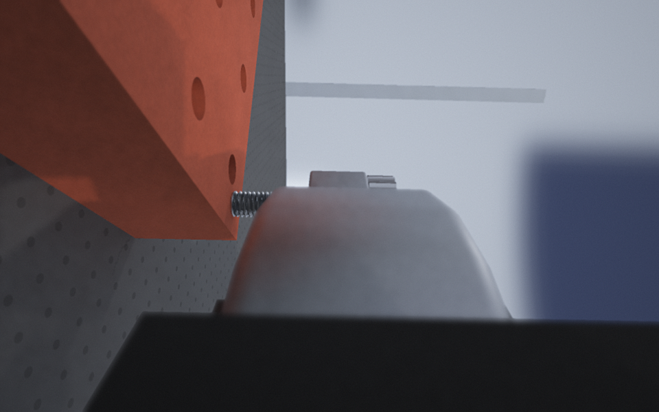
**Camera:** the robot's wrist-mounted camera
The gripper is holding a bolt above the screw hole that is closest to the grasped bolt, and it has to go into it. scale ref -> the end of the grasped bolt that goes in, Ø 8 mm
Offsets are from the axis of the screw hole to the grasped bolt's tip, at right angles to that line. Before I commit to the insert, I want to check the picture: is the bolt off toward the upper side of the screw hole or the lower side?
It's off toward the lower side in the picture.
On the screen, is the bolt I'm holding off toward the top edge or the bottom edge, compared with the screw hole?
bottom
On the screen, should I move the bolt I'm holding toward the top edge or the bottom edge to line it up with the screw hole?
top
